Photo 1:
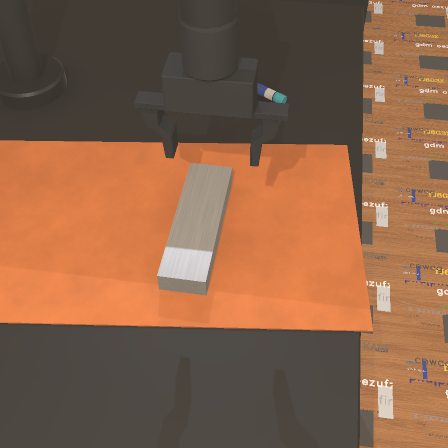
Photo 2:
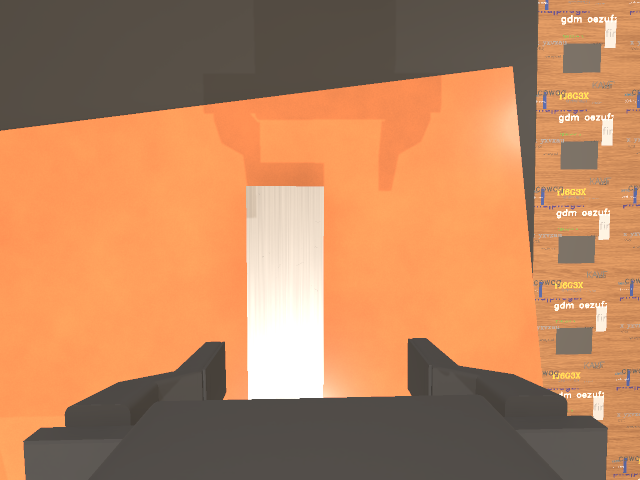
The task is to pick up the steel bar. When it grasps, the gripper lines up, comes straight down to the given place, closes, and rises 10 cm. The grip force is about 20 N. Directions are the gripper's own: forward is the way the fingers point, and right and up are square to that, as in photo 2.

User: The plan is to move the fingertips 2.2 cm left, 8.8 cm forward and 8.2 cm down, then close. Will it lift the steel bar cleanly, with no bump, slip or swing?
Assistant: No

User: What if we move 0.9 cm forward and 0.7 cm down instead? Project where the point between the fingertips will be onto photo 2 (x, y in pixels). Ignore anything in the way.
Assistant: (317, 373)

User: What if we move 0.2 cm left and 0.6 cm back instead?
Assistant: (311, 372)

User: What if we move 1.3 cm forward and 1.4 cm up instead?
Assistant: (316, 318)

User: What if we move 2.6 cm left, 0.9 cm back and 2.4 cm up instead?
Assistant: (239, 305)
